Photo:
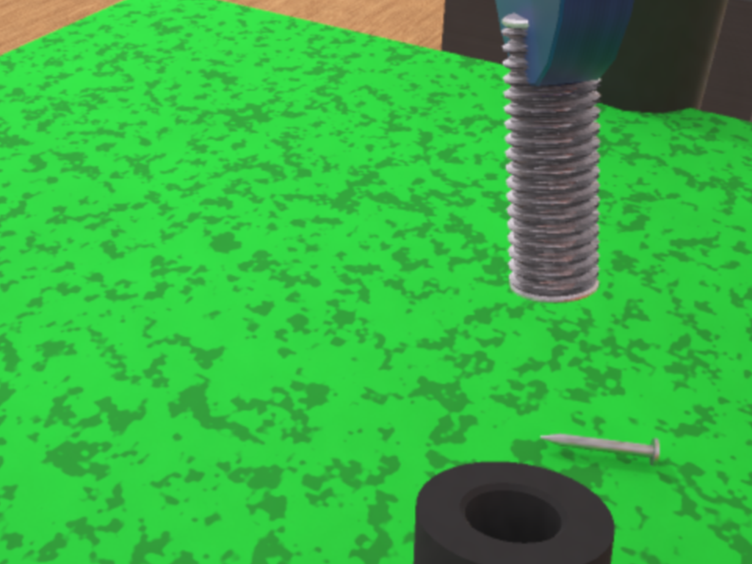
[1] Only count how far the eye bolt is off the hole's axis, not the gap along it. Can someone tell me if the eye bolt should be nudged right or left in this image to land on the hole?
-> It should be nudged left.
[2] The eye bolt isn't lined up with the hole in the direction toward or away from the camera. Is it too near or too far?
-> Too far
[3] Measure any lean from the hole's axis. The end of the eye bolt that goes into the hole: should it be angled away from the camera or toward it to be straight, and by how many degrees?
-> Toward the camera, 4.2°
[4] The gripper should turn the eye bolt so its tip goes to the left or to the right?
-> So the tip goes to the left.
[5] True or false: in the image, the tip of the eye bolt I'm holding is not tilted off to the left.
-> True
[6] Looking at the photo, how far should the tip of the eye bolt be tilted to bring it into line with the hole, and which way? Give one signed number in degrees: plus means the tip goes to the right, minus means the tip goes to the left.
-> -5.0°
